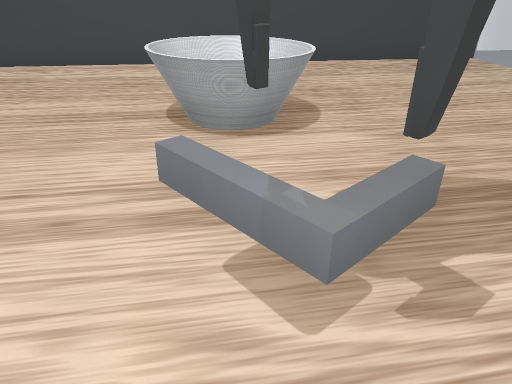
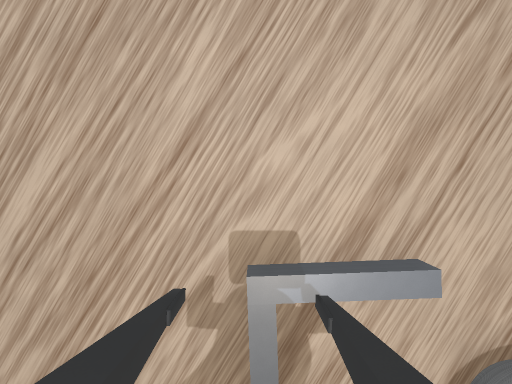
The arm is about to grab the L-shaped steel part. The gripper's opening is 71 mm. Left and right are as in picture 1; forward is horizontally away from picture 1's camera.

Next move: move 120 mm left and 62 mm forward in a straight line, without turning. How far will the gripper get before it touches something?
All the way
